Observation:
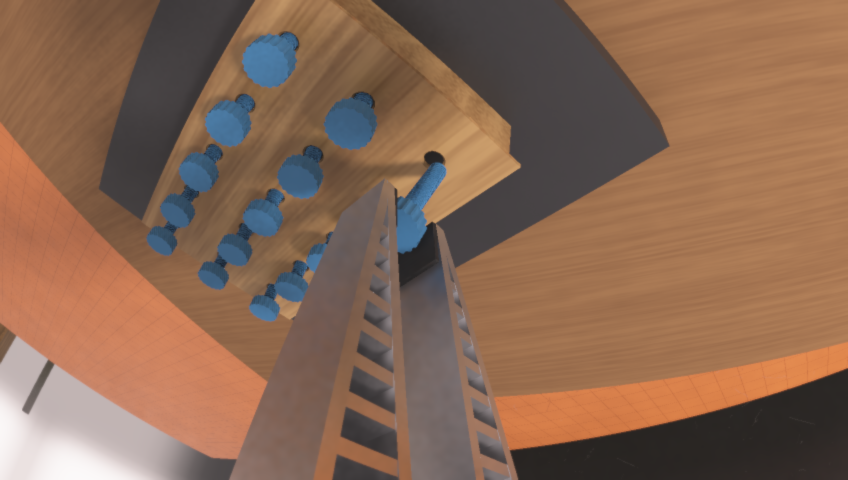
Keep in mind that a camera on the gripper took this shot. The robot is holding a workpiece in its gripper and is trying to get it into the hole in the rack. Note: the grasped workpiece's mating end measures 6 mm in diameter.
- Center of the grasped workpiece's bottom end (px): (438, 170)
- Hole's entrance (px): (433, 160)
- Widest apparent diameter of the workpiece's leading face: 18 px
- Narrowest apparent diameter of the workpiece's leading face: 15 px
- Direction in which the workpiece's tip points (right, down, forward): [0.33, -0.54, 0.77]
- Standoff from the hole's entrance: 1.7 mm
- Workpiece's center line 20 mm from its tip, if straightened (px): (427, 212)
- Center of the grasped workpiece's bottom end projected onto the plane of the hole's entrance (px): (439, 167)

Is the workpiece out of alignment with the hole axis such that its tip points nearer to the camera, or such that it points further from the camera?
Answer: Further

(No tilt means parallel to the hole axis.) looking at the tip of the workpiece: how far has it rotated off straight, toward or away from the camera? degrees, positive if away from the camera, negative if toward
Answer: +10°

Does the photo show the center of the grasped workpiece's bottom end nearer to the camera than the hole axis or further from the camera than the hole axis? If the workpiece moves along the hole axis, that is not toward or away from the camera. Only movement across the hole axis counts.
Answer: Further

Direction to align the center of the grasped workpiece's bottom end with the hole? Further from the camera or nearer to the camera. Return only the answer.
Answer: Nearer

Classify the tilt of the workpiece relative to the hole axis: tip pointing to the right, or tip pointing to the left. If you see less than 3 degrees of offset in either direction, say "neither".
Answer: Right

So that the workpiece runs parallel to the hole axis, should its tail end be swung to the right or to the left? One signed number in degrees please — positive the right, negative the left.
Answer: 12
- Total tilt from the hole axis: 15 degrees
